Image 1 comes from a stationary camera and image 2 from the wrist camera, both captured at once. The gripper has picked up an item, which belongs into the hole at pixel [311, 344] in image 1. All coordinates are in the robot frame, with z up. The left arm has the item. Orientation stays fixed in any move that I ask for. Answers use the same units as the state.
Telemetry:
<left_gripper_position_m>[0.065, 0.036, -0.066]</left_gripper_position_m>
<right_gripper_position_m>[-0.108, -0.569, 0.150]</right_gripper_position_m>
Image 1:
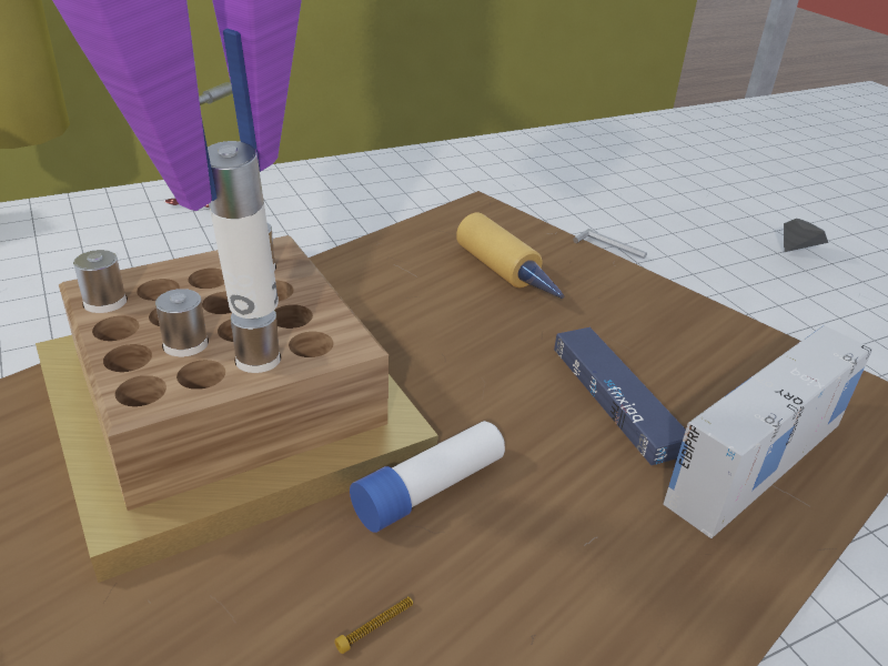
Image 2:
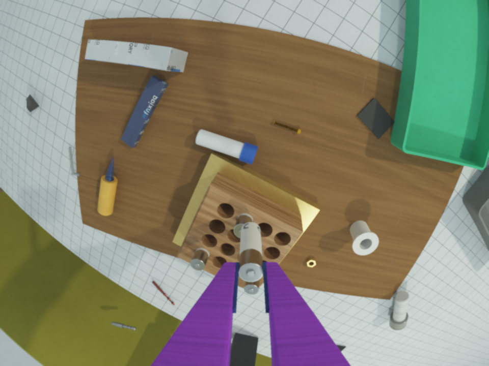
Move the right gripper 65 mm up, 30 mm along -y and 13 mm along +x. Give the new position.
[-0.095, -0.599, 0.215]

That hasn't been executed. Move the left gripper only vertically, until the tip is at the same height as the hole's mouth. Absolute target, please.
[0.065, 0.036, -0.096]
